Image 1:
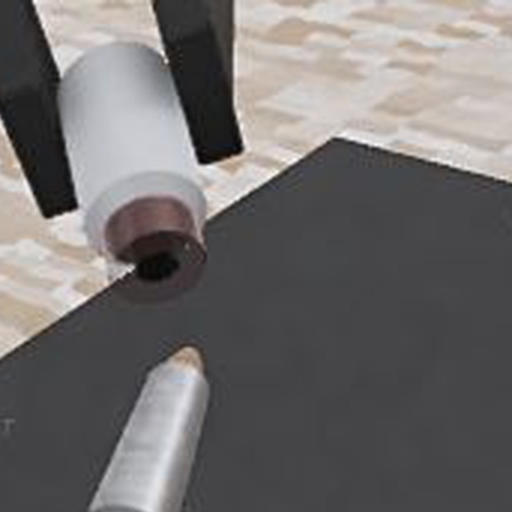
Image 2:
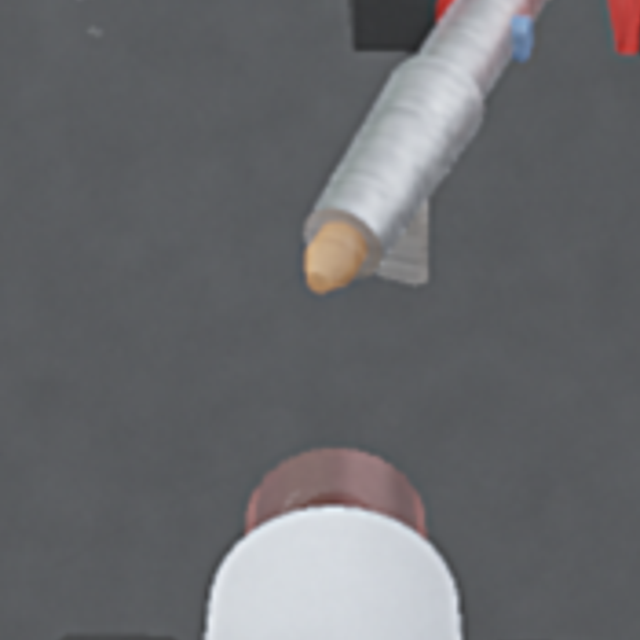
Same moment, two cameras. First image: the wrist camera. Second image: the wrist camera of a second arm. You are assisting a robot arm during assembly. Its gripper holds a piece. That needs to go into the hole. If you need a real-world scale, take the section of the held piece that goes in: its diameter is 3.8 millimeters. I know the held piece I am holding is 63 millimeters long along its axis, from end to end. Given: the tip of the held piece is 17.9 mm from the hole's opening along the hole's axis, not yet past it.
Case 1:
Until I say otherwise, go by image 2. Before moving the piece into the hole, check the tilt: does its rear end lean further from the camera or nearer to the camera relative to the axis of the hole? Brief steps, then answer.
Tip at (318, 282)
30 mm back along its center line: (459, 64)
If it were straight, that would be at (325, 107)
The difference has a component of 60.6 px nearer to the camera
At about 10.71 px/mm, that's 60.6 / 10.71 = 5.7 mm
Its rear end leans asin(5.7 / 30) = 11° that way, so its tip points further from the camera
Answer: nearer

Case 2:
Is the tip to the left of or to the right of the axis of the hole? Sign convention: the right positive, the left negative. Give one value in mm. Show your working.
Tip at (318, 282), hole at (335, 524)
Gap along the axis ≈ 17.9 mm
Pushed straight in, it lands at (311, 437)
Its miss has a component of 27.3 px to the left
Scale that way ≈ 16.75 px/mm
Offset = 27.3 / 16.75 = 1.6 mm
Answer: -1.6

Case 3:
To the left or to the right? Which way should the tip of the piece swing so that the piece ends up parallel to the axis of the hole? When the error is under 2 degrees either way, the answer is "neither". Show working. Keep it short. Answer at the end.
Tip at (318, 282)
30 mm back along its center line: (459, 64)
If it were straight, that would be at (325, 107)
The difference has a component of 130.3 px to the right
At about 11.53 px/mm, that's 130.3 / 11.53 = 11.3 mm
Its rear end leans asin(11.3 / 30) = 22° that way, so its tip points to the left
Answer: right

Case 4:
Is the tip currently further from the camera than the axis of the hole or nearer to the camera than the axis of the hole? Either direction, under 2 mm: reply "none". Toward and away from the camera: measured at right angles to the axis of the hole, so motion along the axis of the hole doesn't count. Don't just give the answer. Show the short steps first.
Image 2: tip at (318, 282), hole at (335, 524)
Image 1: tip at (189, 354), hole at (157, 268)
Let g be the gap along the axis, d the offset away from image 2's camera, and s the offset to the right in image 2
s ≈ -1.6 mm
In image 2 it looks 15.9 mm out along the axis: 0.62 g - 0.79 d - 0.01 s = 15.9
In image 1 it looks 8.7 mm out along the axis: 0.73 g + 0.69 d + 0.06 s = 8.7
Solving: g = 17.8 mm, d = -6.1 mm
Answer: nearer

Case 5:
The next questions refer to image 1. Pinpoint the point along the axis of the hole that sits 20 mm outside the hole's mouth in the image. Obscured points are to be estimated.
(192, 412)

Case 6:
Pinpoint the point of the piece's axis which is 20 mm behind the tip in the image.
(138, 502)

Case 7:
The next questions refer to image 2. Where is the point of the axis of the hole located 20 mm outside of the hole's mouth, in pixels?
(339, 342)

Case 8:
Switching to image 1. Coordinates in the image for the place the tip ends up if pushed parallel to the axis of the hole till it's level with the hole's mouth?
(158, 224)
